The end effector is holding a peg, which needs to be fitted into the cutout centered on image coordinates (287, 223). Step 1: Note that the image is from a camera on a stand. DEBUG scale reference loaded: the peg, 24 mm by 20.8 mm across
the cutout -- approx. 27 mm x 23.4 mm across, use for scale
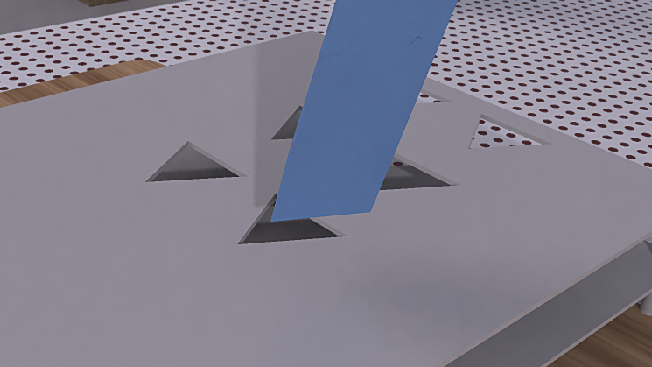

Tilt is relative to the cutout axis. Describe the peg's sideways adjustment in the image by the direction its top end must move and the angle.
Left, 12°
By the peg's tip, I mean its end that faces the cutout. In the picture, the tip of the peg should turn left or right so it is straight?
right
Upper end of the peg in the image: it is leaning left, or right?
right
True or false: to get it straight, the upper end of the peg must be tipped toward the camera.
False
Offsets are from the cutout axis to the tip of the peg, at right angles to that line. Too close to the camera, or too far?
Too close.
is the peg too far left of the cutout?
no
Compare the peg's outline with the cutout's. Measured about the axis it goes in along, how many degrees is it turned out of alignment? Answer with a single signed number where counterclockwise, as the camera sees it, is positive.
+11 degrees
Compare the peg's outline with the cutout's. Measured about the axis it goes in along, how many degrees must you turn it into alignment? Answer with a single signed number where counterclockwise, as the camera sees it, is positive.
-11 degrees
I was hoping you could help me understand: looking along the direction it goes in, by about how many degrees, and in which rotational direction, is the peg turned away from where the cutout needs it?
11° counterclockwise
